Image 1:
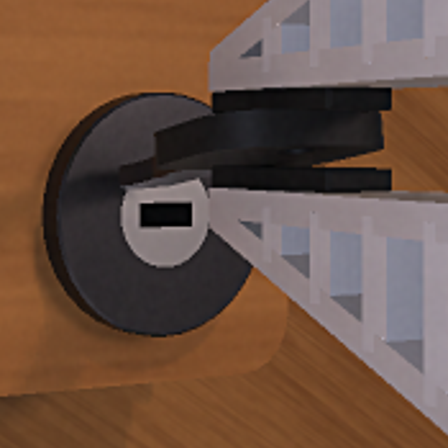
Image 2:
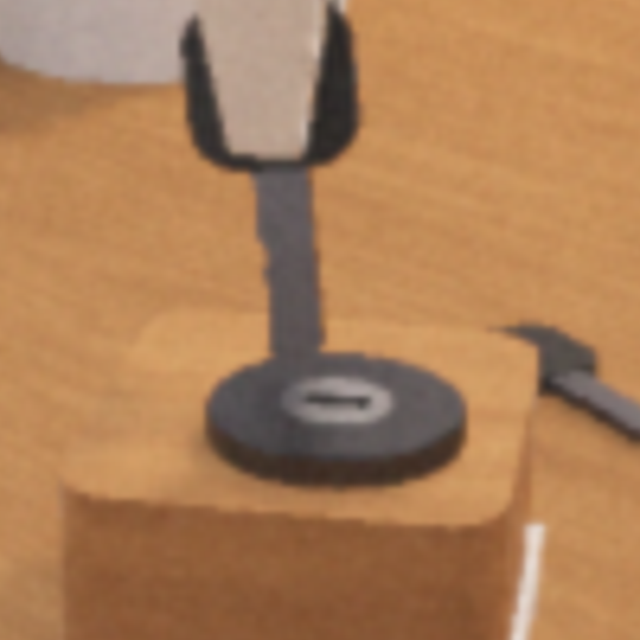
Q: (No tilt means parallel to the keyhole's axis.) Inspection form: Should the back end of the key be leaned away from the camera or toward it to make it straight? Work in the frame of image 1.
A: The back end should be leaned 8° away from the camera.
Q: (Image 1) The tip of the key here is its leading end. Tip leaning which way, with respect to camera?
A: Away from the camera.
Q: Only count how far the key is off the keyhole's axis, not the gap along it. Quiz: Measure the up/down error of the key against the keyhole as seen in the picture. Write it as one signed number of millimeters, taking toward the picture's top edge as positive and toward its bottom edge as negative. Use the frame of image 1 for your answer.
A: +4.3 mm
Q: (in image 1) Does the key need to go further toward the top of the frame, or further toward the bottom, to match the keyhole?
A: Further toward the bottom
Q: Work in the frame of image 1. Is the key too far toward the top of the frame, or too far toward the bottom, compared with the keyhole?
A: Too far toward the top
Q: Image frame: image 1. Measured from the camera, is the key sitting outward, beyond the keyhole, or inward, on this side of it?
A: Inward
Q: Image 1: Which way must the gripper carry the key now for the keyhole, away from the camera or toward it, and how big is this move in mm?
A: Away from the camera, 6.1 mm.
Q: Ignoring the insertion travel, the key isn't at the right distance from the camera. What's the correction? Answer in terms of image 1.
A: Move it farther from the camera.
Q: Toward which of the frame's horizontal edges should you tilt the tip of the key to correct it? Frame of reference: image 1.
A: Toward the top edge
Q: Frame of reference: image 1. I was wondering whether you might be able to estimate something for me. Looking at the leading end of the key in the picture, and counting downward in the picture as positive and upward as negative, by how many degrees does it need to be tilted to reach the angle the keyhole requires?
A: -7°
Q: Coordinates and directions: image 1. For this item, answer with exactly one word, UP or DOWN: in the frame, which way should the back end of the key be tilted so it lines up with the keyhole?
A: DOWN
